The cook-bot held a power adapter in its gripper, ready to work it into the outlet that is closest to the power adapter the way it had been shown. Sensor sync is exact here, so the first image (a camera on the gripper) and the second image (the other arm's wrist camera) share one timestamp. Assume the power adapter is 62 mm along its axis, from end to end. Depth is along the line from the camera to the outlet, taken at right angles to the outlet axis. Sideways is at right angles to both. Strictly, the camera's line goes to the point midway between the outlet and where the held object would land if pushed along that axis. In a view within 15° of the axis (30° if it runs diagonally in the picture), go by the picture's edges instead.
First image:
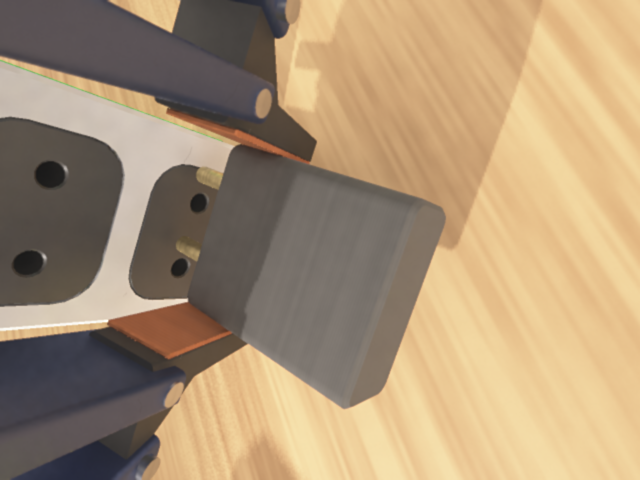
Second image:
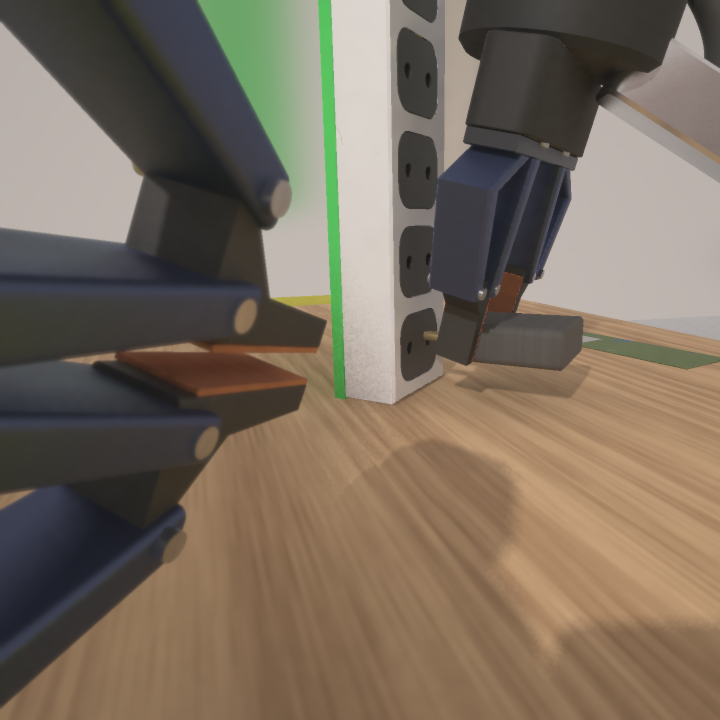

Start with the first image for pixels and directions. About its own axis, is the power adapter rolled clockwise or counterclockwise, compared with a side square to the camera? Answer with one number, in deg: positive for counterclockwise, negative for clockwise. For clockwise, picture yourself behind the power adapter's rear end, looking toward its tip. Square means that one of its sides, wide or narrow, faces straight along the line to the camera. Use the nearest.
12.7
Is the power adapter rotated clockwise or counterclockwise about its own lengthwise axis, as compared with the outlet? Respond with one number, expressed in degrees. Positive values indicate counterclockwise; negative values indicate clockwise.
0.0
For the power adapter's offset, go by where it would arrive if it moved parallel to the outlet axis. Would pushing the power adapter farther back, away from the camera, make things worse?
No
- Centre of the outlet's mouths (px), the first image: x=190, y=235
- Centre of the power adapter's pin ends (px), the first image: x=192, y=208
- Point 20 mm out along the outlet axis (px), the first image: x=237, y=261
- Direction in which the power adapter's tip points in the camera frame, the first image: [-0.77, -0.33, 0.55]
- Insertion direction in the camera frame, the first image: [-0.77, -0.33, 0.55]
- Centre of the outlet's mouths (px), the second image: x=419, y=343
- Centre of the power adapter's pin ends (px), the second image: x=433, y=331
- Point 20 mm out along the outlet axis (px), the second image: x=460, y=347
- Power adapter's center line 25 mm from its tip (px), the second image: x=485, y=335
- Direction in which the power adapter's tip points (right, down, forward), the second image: [-0.85, -0.10, 0.52]
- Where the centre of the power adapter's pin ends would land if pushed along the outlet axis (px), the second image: x=427, y=331
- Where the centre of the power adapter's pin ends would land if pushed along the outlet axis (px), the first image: x=185, y=205
